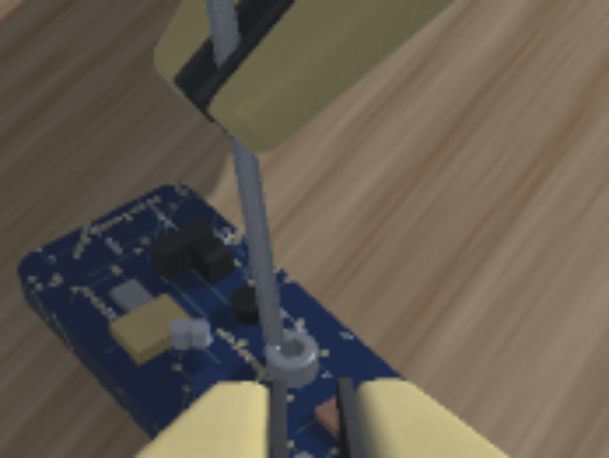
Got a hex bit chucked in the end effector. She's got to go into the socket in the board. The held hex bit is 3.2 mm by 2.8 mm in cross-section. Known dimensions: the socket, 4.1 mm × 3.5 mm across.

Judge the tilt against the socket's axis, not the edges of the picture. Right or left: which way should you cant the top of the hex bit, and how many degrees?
Right, 3.8 degrees

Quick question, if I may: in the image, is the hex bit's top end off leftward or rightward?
It is off 3.8° leftward.

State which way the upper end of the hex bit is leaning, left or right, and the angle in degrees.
Left, 3.8 degrees

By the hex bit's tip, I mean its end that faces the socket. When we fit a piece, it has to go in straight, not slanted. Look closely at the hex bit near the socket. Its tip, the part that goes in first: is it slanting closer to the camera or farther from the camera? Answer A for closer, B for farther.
B

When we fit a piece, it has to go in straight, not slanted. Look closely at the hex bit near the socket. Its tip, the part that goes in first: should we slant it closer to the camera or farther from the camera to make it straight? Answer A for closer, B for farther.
A

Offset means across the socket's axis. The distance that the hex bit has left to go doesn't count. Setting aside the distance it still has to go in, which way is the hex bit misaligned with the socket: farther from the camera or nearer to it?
Nearer

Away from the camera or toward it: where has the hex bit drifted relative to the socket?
Toward it

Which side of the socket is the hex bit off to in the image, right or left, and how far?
Left, 2.3 mm

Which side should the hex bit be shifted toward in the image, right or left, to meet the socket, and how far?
Right, 2.3 mm
